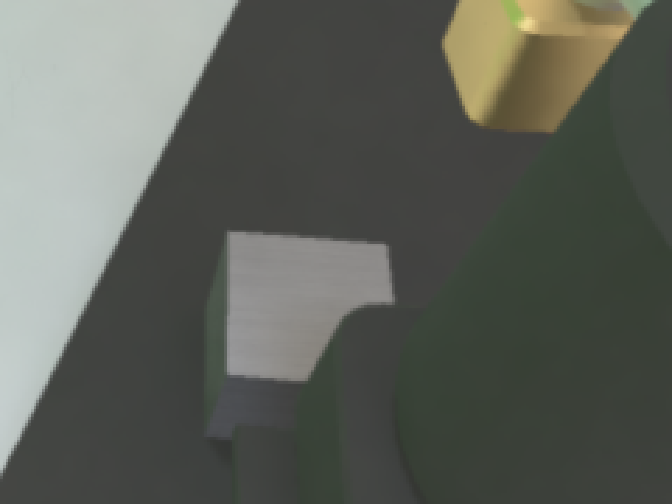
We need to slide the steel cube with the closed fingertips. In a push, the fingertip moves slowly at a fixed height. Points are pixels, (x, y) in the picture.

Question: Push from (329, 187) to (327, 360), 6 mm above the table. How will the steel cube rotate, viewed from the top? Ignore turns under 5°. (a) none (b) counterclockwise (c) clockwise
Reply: c
